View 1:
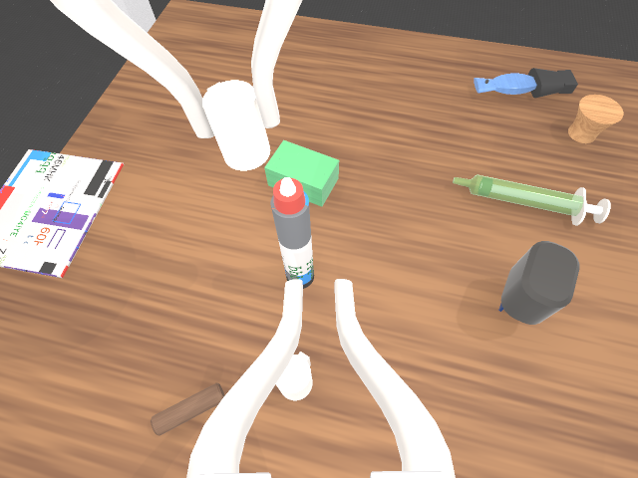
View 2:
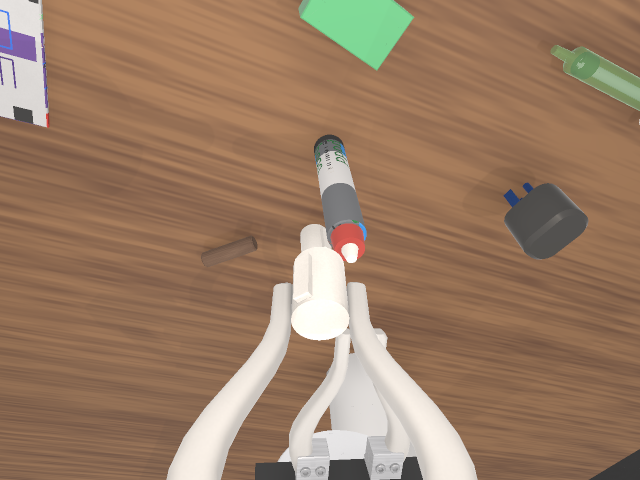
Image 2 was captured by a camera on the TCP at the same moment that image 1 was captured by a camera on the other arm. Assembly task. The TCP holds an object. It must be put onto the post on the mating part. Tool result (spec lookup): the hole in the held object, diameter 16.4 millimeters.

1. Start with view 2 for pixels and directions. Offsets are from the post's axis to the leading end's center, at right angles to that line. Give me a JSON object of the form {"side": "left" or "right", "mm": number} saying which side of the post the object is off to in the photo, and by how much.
{"side": "left", "mm": 13.6}
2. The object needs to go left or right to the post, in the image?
Right
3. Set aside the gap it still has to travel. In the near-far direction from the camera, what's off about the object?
It's too near the camera.
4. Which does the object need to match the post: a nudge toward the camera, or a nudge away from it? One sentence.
It needs a nudge away from the camera.
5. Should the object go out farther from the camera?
Yes
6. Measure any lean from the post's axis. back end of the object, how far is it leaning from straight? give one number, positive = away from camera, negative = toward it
-3.3°
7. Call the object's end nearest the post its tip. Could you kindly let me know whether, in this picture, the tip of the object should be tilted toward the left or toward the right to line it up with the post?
The tip should be tilted toward the left.
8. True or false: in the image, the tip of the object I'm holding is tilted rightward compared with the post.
True
